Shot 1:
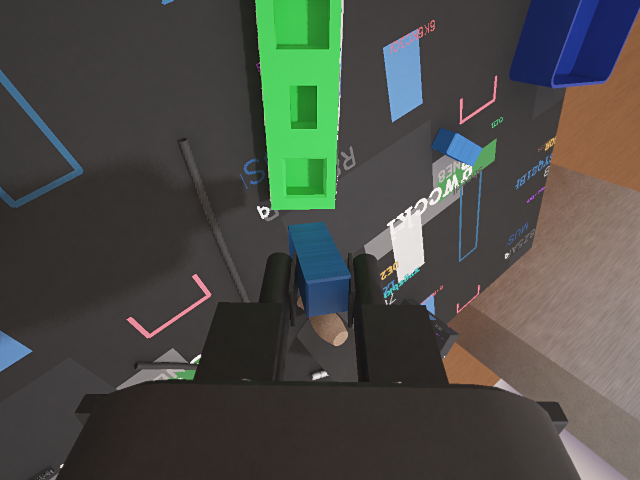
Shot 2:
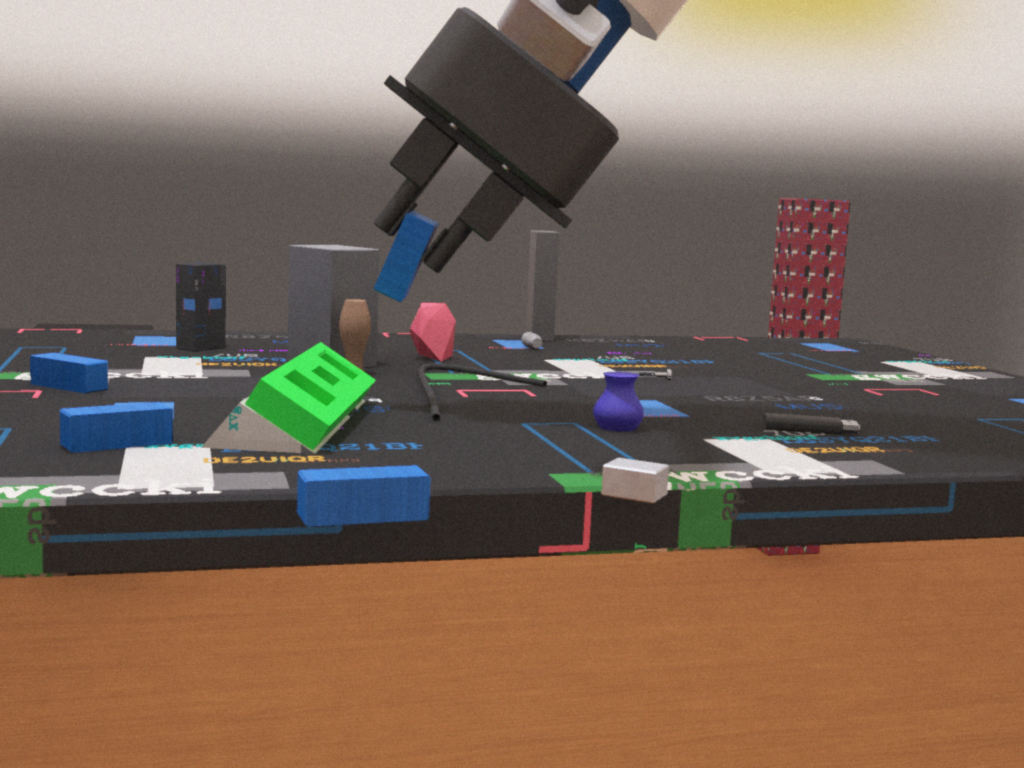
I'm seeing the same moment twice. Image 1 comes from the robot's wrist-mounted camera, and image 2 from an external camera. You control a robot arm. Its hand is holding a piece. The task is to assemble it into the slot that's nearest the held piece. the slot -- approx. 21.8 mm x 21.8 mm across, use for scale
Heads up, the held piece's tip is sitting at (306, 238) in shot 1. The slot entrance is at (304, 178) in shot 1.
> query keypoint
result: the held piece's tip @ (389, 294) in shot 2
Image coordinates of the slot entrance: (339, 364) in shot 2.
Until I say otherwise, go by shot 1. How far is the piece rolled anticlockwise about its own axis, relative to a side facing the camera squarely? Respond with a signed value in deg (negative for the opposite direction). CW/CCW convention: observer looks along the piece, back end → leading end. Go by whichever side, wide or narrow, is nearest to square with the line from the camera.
-16.9

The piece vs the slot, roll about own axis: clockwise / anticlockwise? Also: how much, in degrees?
0.0°

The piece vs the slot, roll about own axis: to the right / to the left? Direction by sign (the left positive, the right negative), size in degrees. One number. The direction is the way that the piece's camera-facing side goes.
0.0

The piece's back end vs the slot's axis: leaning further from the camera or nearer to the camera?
nearer

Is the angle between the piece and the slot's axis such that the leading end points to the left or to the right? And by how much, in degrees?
left, 9.7°

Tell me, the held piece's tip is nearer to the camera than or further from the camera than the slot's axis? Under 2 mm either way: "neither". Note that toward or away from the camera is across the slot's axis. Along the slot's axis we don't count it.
further

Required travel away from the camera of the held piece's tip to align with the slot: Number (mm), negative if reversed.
-9
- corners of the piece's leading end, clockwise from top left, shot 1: (289, 225), (321, 222), (321, 250), (291, 253)
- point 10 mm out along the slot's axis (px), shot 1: (305, 186)
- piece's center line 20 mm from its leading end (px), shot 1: (314, 260)
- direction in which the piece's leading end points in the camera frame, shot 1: [-0.21, -0.47, 0.85]
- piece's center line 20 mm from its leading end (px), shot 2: (404, 261)
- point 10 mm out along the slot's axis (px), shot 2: (350, 350)
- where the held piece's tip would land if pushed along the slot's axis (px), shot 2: (343, 362)
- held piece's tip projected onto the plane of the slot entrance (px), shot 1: (305, 193)

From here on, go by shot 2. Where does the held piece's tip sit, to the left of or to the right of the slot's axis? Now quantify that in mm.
right, 1 mm
